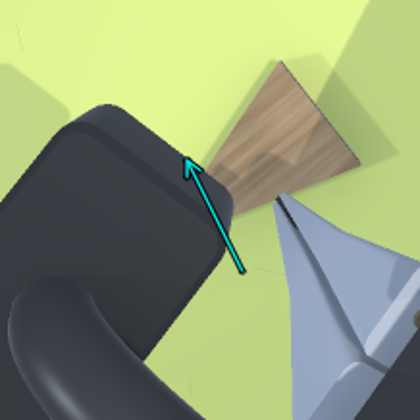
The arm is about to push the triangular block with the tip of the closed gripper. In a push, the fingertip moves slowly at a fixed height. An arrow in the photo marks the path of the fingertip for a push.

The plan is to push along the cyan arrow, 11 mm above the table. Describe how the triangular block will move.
It slides, and turns clockwise by about 35° (seen from above).
